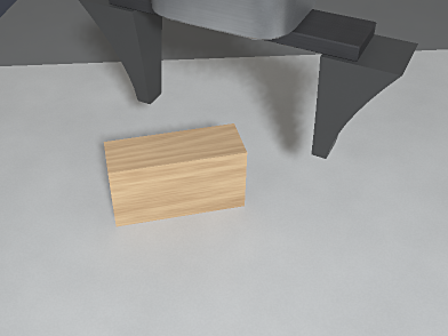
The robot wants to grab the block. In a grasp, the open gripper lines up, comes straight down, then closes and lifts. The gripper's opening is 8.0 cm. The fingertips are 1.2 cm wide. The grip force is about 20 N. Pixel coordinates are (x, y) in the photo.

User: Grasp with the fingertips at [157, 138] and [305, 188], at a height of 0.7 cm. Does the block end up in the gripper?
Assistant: No
